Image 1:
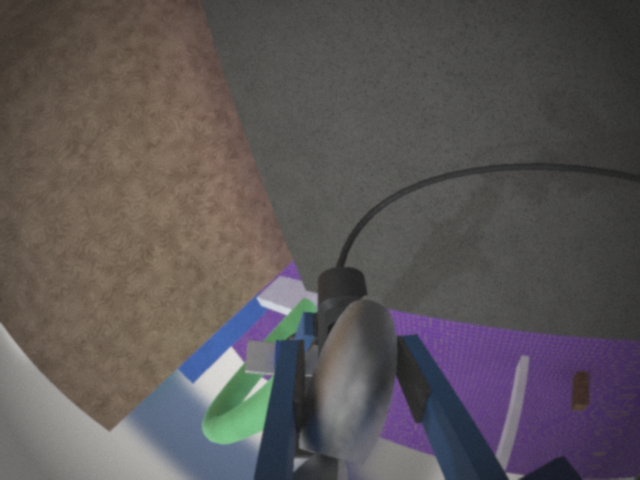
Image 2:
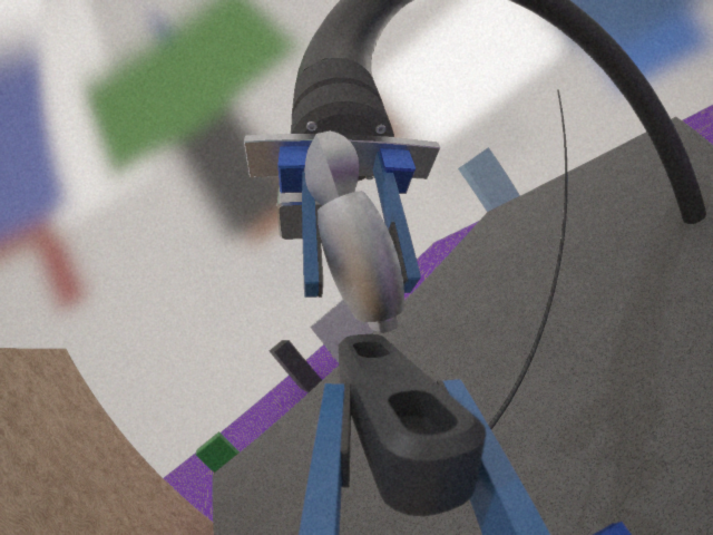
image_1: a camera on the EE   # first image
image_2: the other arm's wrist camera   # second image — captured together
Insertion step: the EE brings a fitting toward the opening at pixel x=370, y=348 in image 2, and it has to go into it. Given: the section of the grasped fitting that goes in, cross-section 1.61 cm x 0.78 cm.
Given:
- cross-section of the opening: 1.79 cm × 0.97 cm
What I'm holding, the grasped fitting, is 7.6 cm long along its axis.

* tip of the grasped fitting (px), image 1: (372, 308)
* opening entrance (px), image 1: (339, 332)
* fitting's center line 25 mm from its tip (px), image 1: (356, 376)
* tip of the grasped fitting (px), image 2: (384, 326)
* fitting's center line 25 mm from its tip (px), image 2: (362, 266)
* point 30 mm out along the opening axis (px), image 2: (368, 253)
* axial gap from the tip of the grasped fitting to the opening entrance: 2.1 mm
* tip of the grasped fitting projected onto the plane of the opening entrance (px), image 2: (384, 332)
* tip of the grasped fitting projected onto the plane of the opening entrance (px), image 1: (371, 303)

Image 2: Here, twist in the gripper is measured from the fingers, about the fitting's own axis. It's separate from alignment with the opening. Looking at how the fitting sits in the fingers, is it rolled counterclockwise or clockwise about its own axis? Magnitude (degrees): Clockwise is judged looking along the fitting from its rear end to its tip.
11° counterclockwise

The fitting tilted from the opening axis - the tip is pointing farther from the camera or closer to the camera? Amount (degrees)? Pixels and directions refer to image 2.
6° farther

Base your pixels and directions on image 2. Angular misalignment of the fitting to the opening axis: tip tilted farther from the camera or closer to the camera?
farther

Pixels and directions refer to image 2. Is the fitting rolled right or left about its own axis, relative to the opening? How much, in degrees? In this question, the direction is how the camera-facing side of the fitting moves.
11° right

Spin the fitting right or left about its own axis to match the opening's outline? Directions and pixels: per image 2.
left

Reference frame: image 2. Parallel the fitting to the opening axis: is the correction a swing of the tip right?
no

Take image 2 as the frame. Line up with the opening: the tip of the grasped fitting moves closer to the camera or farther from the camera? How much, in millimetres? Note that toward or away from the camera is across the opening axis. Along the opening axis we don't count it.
22.0 mm closer

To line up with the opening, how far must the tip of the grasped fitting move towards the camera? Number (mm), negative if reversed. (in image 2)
22.0

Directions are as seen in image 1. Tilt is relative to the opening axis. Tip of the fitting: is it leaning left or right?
Right.

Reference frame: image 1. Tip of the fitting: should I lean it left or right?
Left.
